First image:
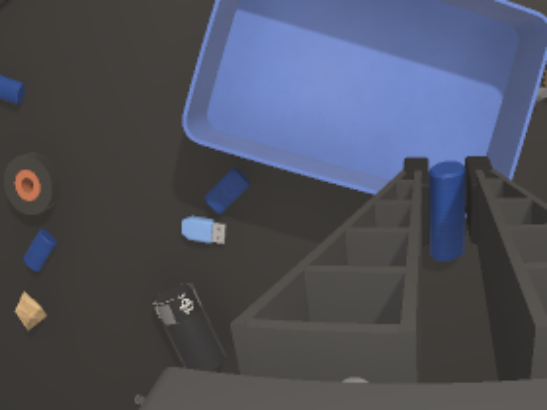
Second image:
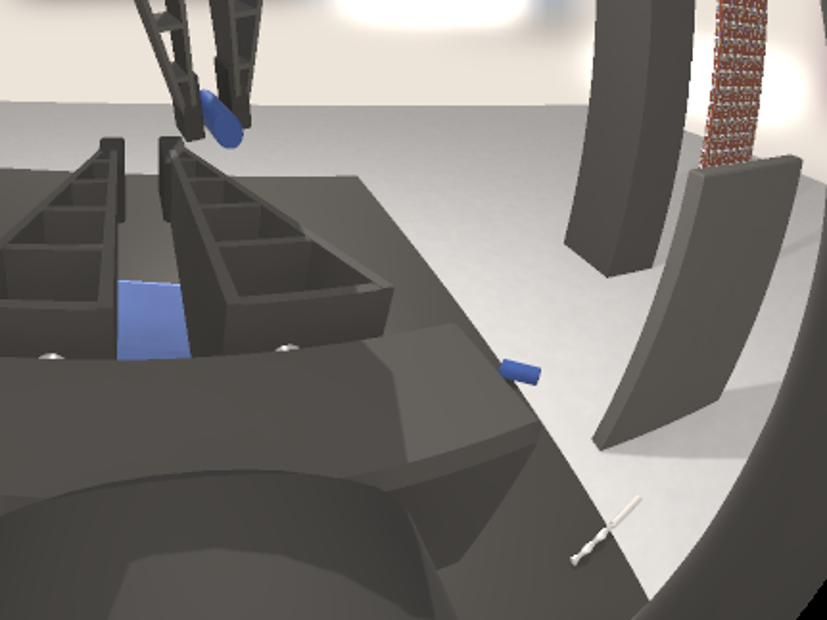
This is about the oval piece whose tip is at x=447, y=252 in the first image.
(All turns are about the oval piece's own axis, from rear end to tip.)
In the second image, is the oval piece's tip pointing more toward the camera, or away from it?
toward
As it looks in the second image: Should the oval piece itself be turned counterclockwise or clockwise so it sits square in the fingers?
clockwise
